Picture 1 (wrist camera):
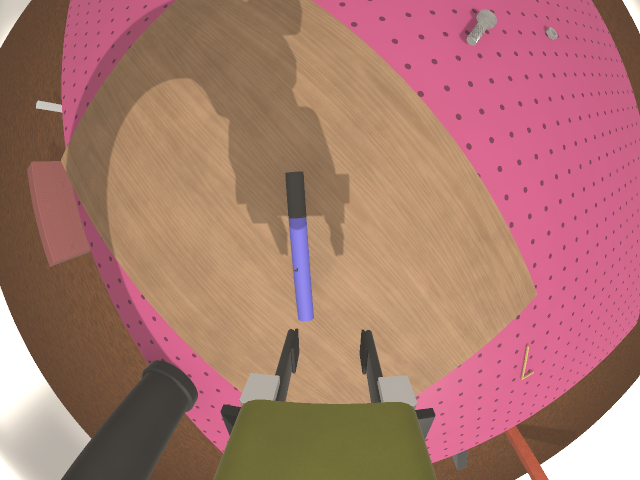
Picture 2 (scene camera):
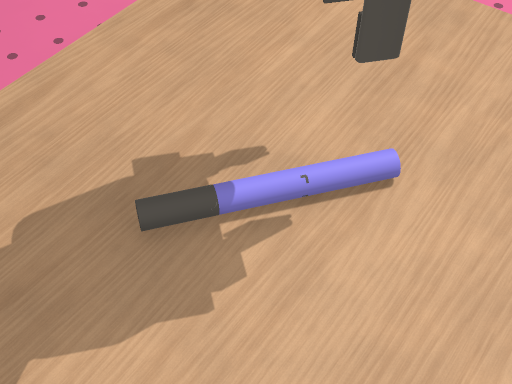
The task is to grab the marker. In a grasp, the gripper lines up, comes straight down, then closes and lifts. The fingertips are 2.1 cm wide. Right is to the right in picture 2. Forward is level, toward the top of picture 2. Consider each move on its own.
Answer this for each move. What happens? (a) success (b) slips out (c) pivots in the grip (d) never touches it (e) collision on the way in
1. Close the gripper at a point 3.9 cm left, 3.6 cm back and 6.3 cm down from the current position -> d
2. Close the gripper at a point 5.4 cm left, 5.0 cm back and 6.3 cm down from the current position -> d
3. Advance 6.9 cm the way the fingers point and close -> e
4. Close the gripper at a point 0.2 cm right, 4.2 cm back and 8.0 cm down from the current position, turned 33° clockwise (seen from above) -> e
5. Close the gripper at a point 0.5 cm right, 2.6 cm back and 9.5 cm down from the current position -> e
